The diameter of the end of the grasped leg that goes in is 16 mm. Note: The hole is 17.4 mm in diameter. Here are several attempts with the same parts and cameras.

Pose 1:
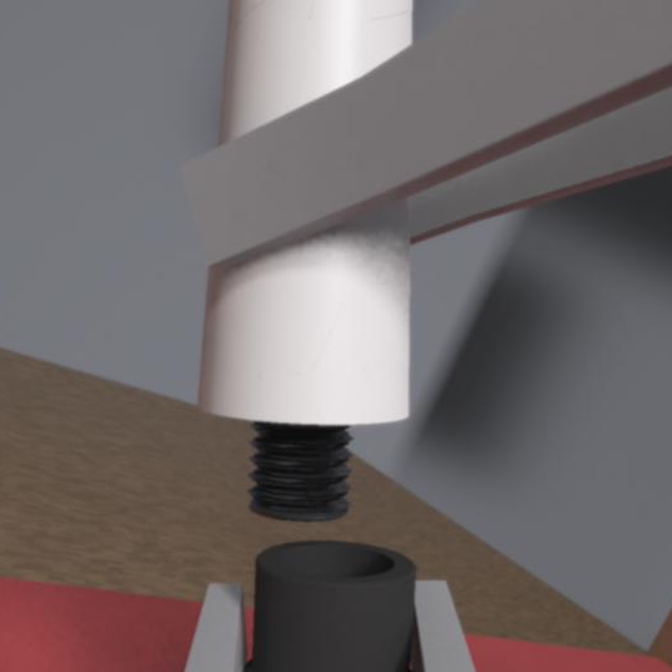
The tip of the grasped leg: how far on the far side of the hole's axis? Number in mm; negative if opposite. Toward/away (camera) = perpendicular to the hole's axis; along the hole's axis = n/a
6.1
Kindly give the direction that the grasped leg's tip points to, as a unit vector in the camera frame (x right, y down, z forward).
[-0.04, 0.99, 0.16]

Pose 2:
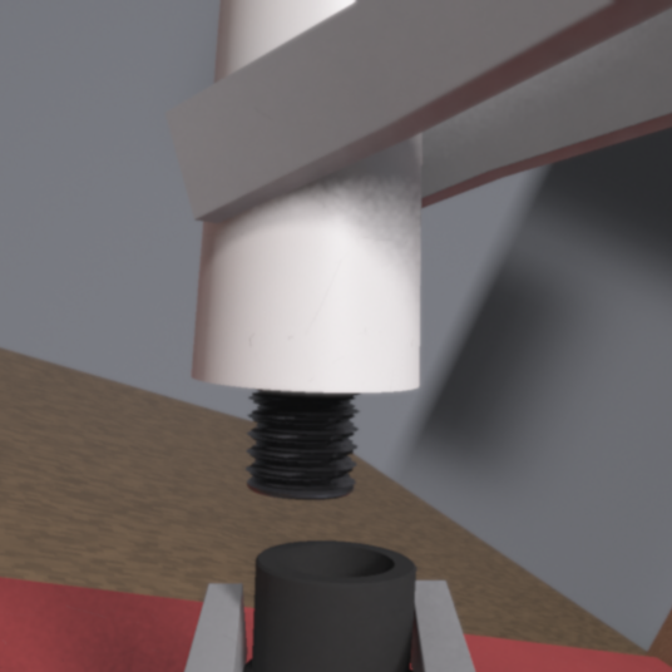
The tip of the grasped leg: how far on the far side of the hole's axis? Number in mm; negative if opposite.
-3.3
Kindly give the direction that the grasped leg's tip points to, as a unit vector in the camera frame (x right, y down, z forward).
[-0.04, 0.99, 0.16]

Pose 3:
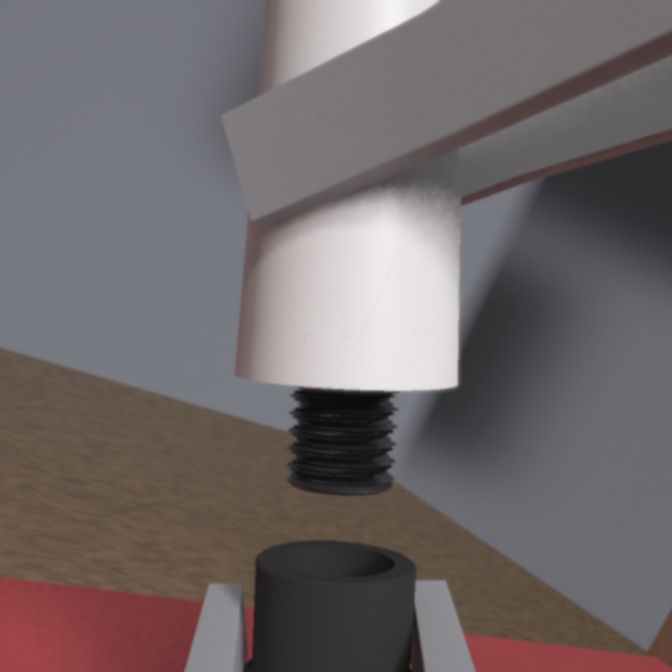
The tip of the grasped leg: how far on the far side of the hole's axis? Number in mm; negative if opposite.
0.0
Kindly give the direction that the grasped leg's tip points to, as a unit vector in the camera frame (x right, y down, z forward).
[-0.04, 0.99, 0.16]

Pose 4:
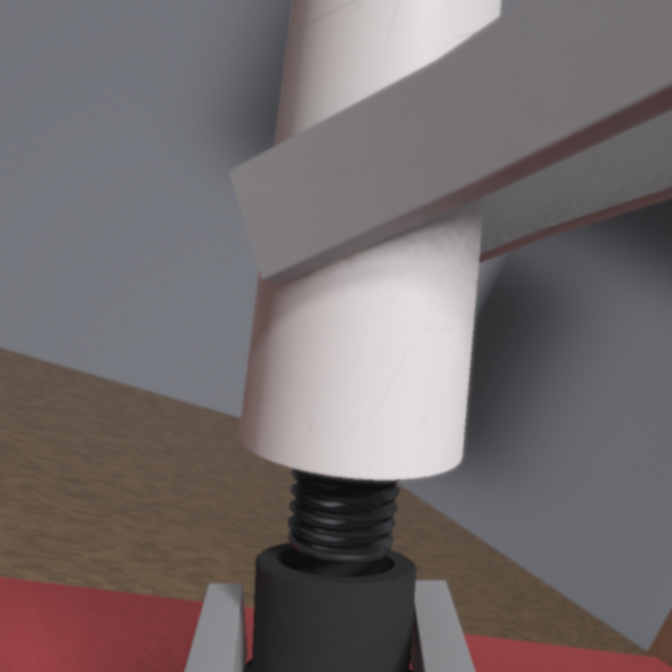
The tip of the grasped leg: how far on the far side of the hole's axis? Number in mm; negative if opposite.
0.1
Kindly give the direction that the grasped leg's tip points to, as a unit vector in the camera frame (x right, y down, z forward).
[-0.08, 0.95, 0.30]

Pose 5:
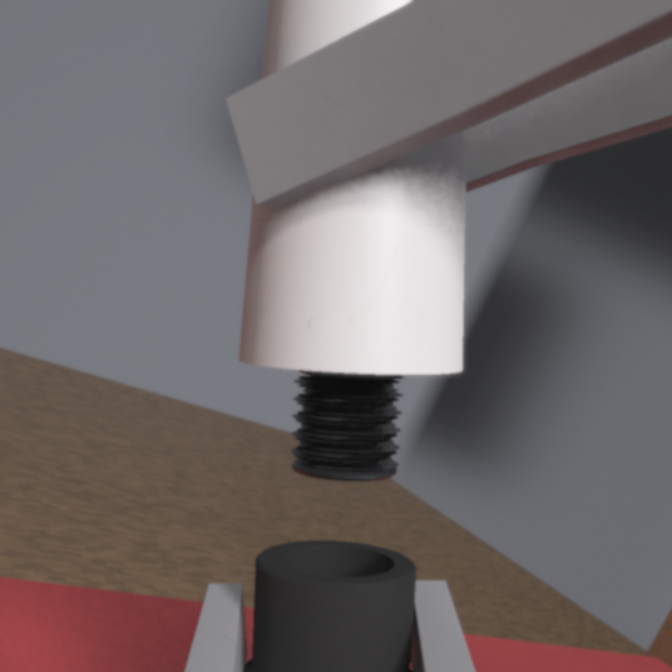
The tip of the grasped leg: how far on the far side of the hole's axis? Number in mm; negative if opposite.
-0.1
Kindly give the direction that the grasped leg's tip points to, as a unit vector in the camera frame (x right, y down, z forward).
[-0.04, 0.99, 0.16]

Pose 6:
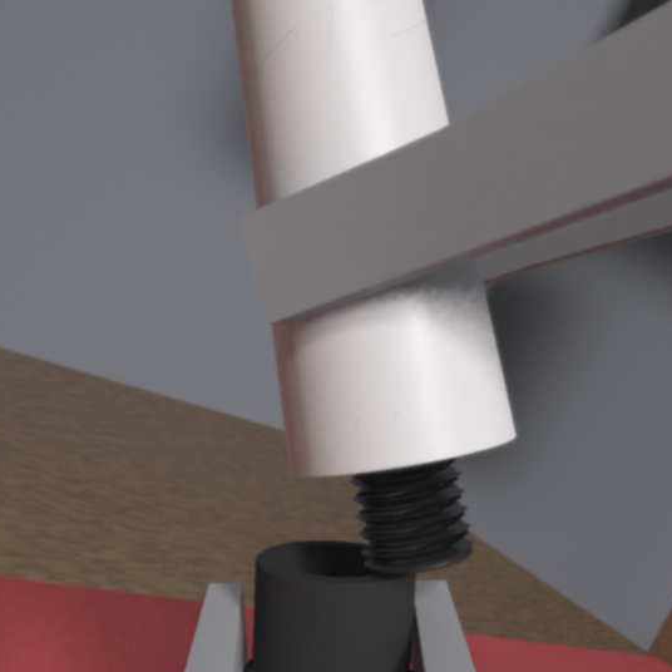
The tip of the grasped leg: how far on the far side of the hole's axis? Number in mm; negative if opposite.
-4.1
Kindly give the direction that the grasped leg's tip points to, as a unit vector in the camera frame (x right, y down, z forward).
[0.18, 0.98, 0.08]

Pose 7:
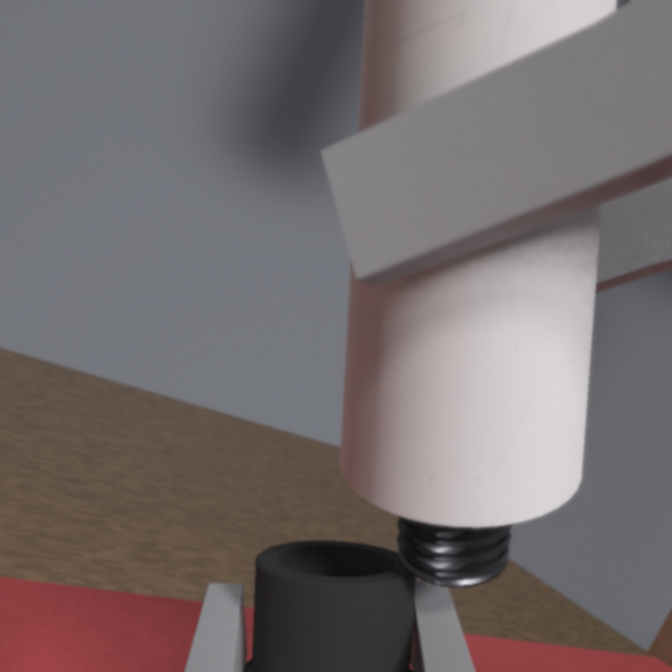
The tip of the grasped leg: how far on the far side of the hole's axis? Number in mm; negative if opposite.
-3.3
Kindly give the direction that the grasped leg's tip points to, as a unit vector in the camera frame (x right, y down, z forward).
[0.03, 0.87, 0.48]

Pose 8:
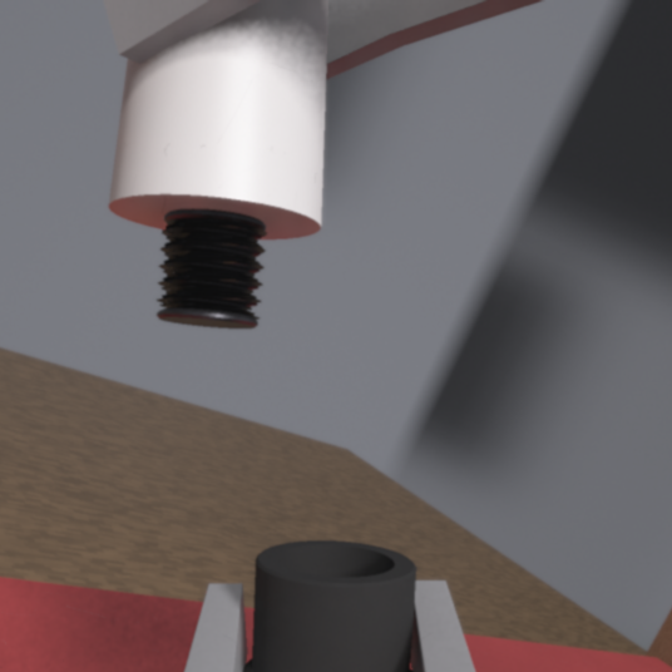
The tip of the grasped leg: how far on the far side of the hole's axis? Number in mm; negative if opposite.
8.7
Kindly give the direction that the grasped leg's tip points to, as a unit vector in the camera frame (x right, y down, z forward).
[-0.08, 1.00, 0.04]
